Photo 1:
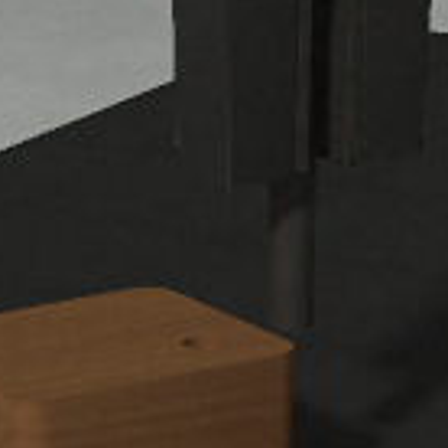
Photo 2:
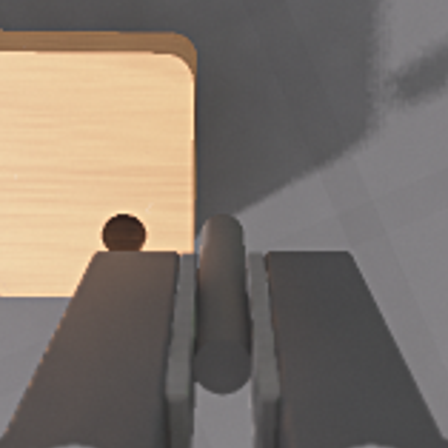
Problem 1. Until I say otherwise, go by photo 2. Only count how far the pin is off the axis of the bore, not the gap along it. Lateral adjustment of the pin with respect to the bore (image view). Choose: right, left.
Left

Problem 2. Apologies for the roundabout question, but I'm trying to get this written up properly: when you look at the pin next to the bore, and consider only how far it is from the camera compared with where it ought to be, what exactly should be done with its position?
Move it farther from the camera

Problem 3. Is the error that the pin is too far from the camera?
No
